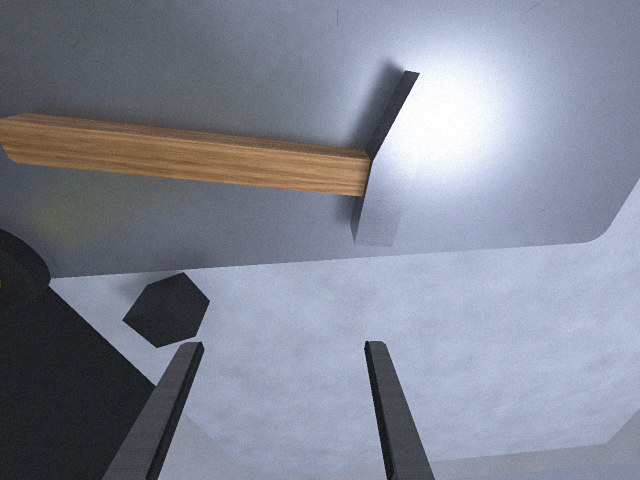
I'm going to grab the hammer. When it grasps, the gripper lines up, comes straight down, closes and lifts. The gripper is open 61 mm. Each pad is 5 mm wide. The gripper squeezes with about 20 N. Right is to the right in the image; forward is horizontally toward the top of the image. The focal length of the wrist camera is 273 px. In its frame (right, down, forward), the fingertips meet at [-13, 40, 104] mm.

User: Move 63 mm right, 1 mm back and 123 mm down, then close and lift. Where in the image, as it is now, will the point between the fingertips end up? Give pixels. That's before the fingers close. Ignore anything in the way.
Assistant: [381, 201]

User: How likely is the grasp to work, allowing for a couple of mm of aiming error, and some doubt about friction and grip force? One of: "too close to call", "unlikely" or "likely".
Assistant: likely

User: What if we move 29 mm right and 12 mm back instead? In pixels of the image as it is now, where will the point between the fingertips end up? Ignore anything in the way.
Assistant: [359, 362]

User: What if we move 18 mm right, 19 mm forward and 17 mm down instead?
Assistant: [330, 275]

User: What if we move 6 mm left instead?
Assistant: [269, 345]

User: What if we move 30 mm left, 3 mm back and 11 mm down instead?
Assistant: [214, 327]
